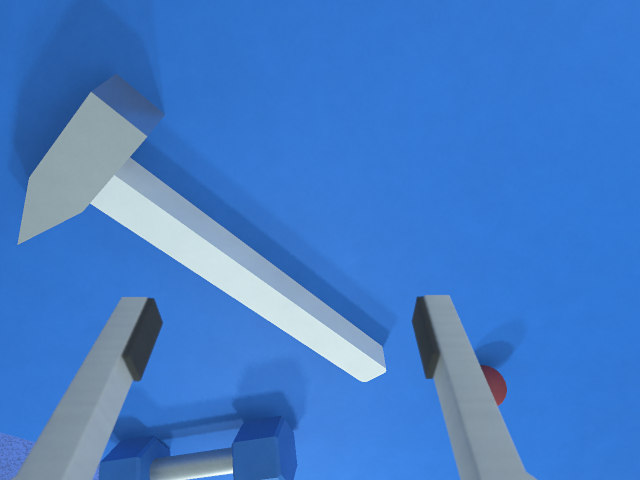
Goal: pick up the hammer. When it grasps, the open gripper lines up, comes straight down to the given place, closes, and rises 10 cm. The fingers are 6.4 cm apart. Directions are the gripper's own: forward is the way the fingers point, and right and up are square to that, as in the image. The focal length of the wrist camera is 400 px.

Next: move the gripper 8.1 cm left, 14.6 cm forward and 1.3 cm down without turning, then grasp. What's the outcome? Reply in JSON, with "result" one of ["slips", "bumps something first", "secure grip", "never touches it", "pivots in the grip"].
{"result": "bumps something first"}

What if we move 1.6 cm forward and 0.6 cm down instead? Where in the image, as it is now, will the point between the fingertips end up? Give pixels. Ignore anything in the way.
(291, 282)

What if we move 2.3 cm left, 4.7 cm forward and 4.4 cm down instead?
(242, 297)

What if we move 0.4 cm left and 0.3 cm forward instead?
(273, 301)

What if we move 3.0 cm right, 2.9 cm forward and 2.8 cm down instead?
(381, 299)

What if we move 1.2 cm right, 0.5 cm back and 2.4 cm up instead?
(336, 249)

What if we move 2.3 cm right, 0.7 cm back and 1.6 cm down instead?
(375, 370)

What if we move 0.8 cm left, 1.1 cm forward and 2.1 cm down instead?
(264, 329)

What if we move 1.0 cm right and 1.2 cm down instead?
(327, 339)
